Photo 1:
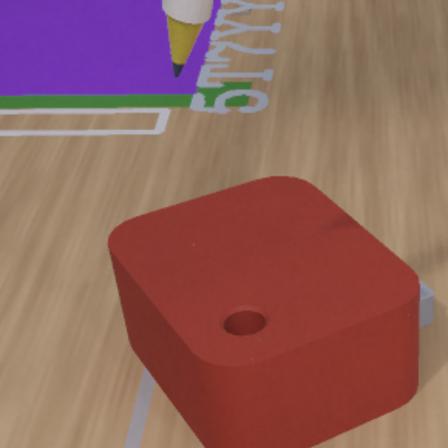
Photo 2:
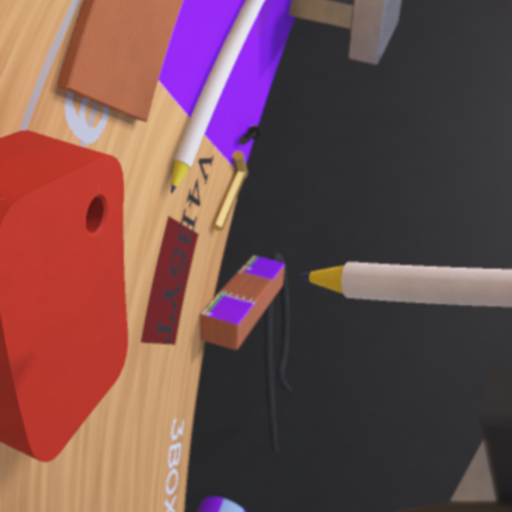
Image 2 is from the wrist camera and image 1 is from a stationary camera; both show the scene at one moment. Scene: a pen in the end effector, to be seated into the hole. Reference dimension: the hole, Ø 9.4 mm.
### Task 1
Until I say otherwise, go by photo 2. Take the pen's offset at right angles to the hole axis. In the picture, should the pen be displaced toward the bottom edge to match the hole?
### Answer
No
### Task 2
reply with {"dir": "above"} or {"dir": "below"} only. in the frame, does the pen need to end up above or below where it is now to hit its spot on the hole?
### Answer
{"dir": "above"}
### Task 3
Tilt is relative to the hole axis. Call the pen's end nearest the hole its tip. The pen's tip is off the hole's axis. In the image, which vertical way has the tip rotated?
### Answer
Down
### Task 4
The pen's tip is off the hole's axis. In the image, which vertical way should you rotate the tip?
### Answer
Up
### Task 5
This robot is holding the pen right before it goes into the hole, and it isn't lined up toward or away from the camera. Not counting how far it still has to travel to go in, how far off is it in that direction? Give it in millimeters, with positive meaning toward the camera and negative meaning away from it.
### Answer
-7 mm
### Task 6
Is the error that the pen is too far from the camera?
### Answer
Yes
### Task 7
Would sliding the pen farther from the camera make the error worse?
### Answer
Yes
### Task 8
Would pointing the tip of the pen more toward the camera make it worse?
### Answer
No
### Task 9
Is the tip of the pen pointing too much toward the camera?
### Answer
No
